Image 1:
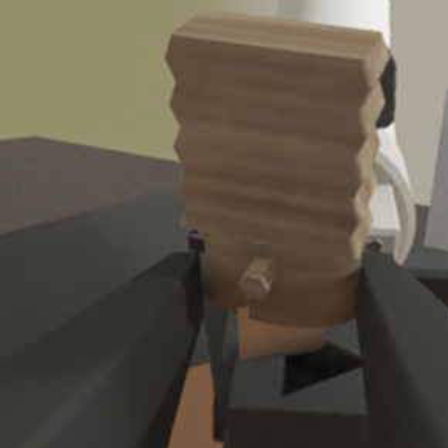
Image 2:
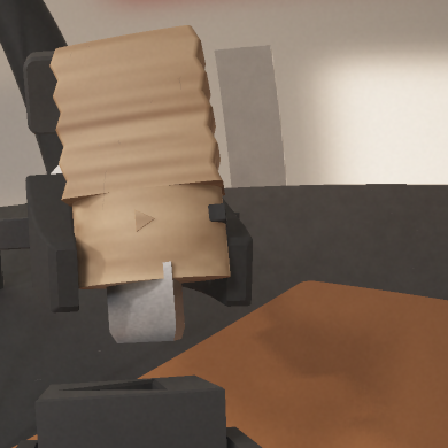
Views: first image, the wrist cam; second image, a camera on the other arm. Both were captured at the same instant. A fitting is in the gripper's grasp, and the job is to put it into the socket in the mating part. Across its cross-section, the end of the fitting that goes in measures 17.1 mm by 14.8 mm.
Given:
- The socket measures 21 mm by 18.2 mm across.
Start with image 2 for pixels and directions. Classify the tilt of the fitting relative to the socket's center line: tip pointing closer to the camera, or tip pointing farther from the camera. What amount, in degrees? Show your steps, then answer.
If it were straight, the fitting would be seen about 89° from end-on
It's seen about 89° from end-on
Its tail end leans 89 - 89 = 0°
=> 0°

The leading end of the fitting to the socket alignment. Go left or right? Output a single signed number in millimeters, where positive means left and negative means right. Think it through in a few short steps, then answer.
Tip at x=157, y=341, socket at x=126, y=386
Gap along the axis ≈ 8.3 mm
Pushed straight in, it lands at x=159, y=382
Its miss has a component of 33.7 px right
Scale that way ≈ 5.0 px/mm
Offset = 33.7 / 5.0 = 6.7 mm
=> 6.7

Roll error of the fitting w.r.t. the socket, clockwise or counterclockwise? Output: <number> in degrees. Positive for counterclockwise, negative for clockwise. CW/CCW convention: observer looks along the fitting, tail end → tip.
-14

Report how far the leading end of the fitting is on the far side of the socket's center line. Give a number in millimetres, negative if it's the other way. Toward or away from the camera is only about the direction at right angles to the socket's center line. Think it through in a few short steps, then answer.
Image 2: tip at x=157, y=341, socket at x=126, y=386
Image 1: tip at x=277, y=341, socket at x=311, y=359
Let g be the gap along the axis, d the offset away from image 2's camera, and s the offset to the right in image 2
s ≈ 6.8 mm
In image 2 it looks 8.7 mm out along the axis: 1.0 g + 0.1 d = 8.7
In image 1 it looks 3.3 mm out along the axis: 0.71 g - 0.71 d + 0.06 s = 3.3
Solving: g = 8.3 mm, d = 4.2 mm
=> 4.2

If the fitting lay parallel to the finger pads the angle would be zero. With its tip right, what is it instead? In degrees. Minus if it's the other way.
2
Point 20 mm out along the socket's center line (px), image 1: x=314, y=287
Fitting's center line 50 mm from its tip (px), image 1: x=278, y=117
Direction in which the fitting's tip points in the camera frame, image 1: [-0.03, 0.82, 0.57]
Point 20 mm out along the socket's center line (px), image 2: x=119, y=283
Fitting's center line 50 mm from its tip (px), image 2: x=135, y=105
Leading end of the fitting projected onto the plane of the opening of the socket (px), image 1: x=277, y=370

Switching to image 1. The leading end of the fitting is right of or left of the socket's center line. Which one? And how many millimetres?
Left, 7.2 mm

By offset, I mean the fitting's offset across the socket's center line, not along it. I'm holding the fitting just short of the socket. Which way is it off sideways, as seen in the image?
Left.
